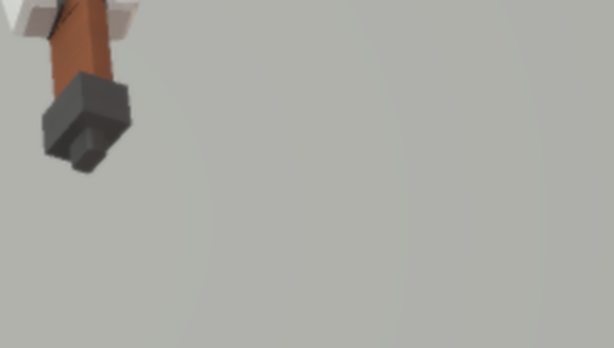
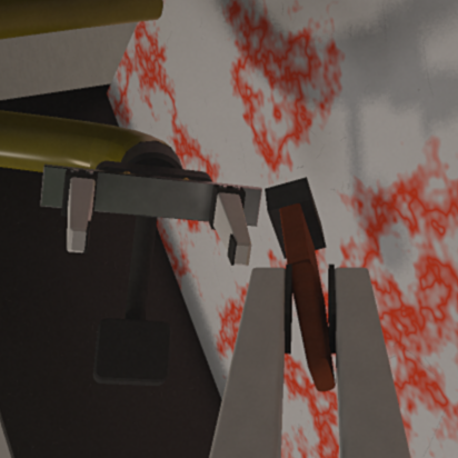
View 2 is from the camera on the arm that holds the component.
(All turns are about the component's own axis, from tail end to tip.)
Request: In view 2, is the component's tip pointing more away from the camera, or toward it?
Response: away
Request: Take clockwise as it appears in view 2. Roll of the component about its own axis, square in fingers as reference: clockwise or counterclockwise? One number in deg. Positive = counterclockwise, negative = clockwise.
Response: 14
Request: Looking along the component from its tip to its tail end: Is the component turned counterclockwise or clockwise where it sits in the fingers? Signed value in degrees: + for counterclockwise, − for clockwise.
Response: -14
